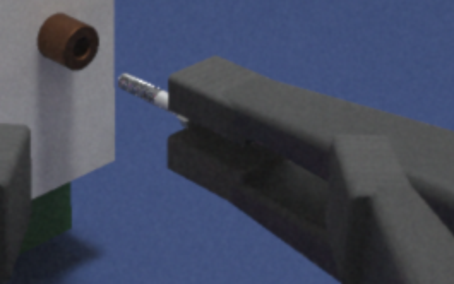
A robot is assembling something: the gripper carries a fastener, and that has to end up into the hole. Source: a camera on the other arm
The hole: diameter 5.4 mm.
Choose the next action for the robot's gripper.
Move the fastener 2.8 mm up in the image and 2.3 mm farther from the camera. Then slide it straight in.
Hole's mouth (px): (82,48)
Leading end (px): (123,80)
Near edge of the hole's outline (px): (75,45)
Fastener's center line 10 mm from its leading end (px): (151,94)
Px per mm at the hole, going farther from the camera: 2.7
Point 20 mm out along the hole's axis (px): (135,73)
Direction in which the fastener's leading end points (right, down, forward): [-0.71, -0.35, 0.62]
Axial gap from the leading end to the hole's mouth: 19.4 mm
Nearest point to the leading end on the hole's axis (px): (133,72)
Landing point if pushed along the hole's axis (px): (71,55)
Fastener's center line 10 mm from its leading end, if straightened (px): (151,94)
